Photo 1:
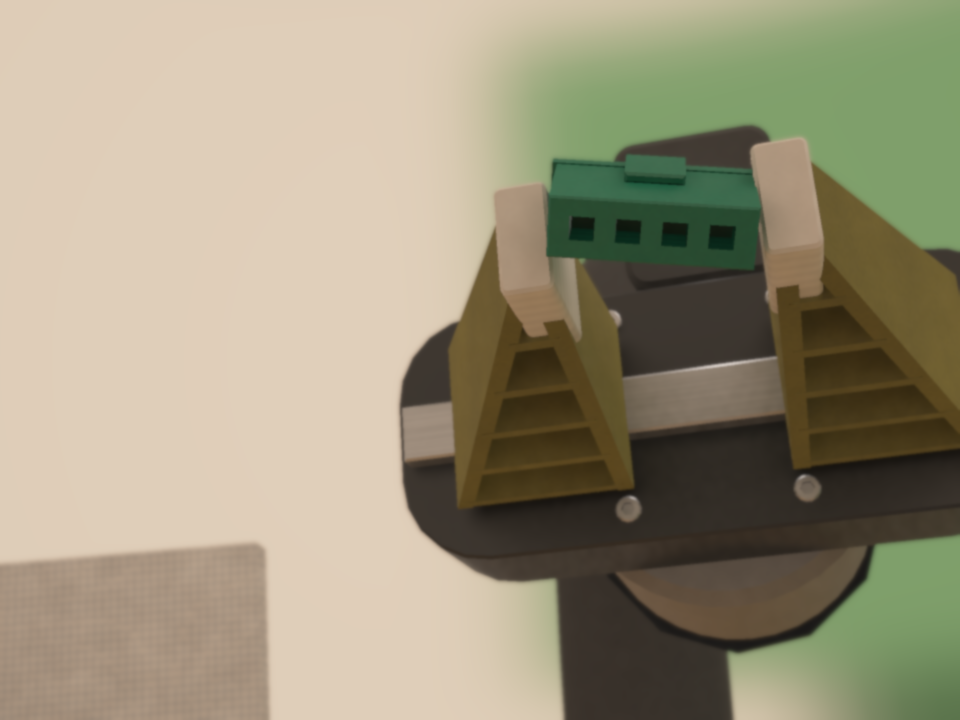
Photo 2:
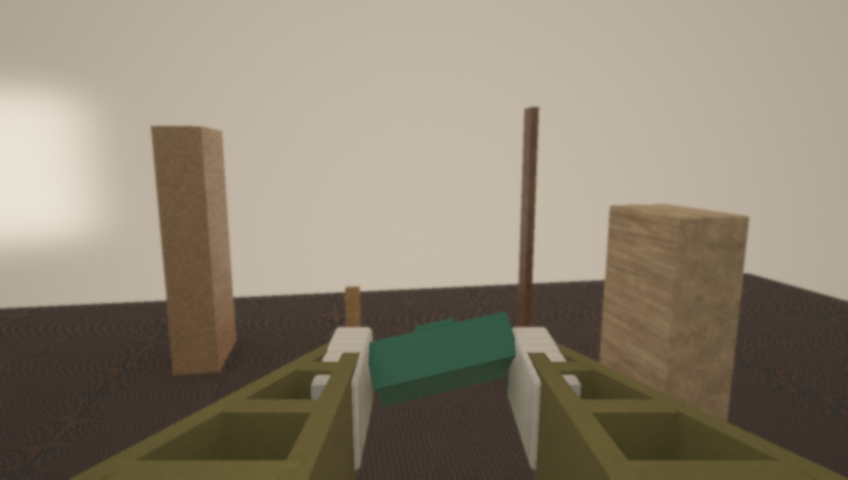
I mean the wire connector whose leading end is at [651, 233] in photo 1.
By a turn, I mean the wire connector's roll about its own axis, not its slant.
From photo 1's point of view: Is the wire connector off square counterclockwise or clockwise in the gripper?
Clockwise
